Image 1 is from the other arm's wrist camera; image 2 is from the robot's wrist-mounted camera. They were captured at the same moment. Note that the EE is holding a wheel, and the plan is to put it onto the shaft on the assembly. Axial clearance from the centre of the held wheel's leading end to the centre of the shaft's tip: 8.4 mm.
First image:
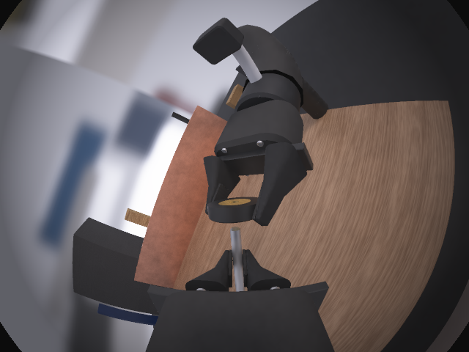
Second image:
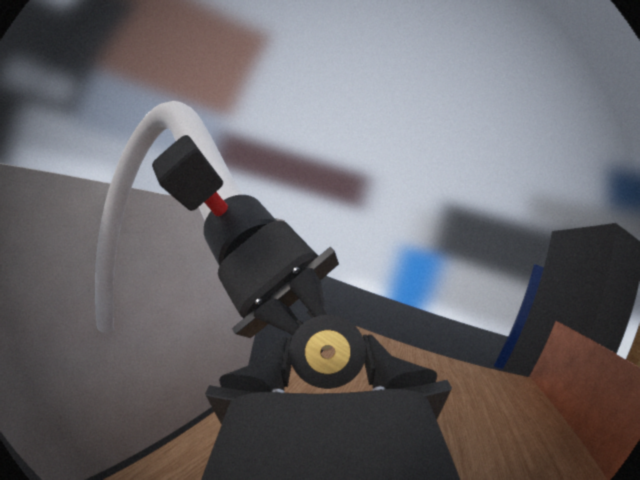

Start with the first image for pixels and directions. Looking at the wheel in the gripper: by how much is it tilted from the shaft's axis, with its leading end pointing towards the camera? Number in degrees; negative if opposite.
-2
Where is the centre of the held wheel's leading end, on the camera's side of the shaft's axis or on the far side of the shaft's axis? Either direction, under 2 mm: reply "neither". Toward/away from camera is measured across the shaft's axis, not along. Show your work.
Leading end at (236, 215), shaft at (235, 227)
Gap along the axis ≈ 8.4 mm
Pushed straight on, it lands at (236, 226)
Its miss has a component of 1.2 px away from the camera
Scale that way ≈ 0.41 px/mm
Offset = 1.2 / 0.41 = 2.9 mm
Answer: Far side
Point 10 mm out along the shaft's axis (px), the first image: (233, 213)
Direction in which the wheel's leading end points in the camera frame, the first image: [0.10, 0.99, 0.03]
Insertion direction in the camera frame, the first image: [0.08, 1.00, 0.00]
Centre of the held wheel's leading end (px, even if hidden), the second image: (327, 351)
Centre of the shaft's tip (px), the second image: (326, 345)
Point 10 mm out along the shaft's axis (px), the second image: (326, 346)
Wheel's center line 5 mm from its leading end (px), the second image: (327, 351)
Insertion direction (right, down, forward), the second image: [0.03, 0.38, 0.92]
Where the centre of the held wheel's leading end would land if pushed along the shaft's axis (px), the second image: (327, 350)
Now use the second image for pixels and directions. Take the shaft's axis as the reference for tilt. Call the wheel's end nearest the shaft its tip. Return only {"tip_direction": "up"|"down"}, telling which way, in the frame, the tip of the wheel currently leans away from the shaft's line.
{"tip_direction": "down"}
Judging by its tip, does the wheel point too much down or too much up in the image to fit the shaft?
down
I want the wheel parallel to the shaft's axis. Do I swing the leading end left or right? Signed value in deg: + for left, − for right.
0
